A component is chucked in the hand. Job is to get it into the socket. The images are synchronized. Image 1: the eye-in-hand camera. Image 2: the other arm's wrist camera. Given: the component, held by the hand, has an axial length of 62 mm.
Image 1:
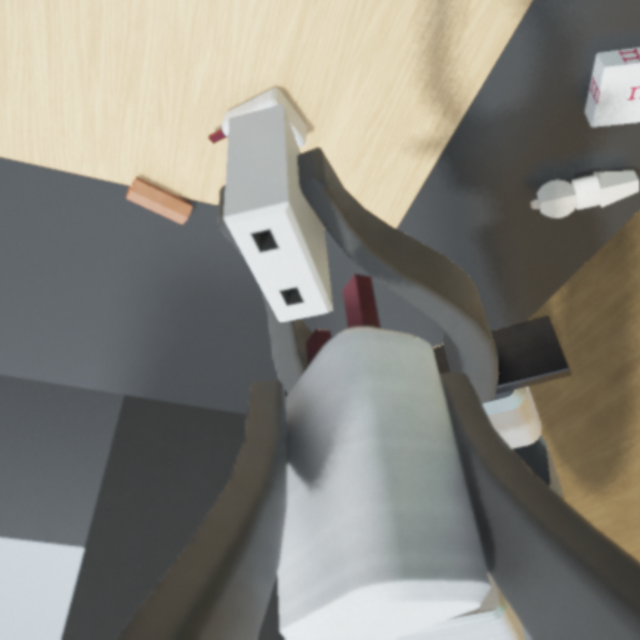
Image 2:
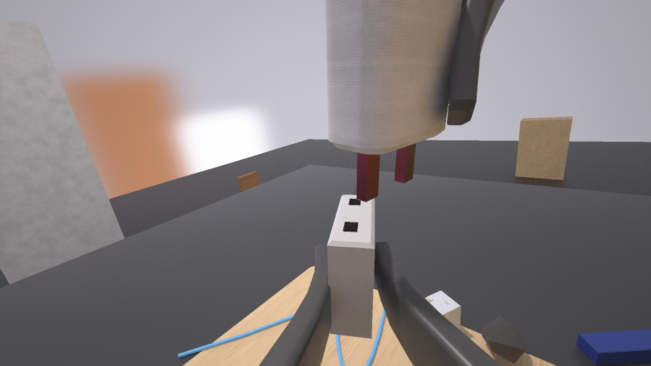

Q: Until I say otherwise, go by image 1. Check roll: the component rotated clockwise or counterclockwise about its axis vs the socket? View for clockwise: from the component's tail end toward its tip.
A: Clockwise
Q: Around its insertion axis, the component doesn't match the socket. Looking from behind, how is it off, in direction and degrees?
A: Clockwise by 37°
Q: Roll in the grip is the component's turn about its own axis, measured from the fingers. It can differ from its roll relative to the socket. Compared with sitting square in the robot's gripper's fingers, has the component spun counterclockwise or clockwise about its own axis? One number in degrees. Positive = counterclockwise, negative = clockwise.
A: -23
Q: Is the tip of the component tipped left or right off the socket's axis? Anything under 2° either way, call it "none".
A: none
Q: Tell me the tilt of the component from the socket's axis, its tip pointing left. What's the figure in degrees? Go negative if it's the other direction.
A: 1
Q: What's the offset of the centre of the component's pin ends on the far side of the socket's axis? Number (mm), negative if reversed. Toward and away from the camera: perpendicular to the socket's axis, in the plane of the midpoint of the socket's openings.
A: 1.4
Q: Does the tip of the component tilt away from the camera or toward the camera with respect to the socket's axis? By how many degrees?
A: Toward, 2°
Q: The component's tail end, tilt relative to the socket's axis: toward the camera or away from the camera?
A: Away
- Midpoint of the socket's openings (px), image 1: (279, 270)
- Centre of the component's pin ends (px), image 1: (336, 310)
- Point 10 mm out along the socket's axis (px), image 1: (280, 303)
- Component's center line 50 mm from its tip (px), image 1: (367, 548)
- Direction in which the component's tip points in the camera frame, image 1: [-0.06, -0.75, 0.66]
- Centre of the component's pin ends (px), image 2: (386, 189)
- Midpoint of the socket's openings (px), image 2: (353, 213)
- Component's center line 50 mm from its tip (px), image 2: (396, 27)
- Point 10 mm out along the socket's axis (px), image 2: (353, 188)
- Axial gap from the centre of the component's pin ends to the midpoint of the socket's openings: 11.9 mm
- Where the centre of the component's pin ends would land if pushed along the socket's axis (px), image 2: (385, 219)
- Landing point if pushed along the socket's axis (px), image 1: (331, 270)
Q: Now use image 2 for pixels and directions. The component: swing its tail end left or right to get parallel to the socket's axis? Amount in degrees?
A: Left, 1°
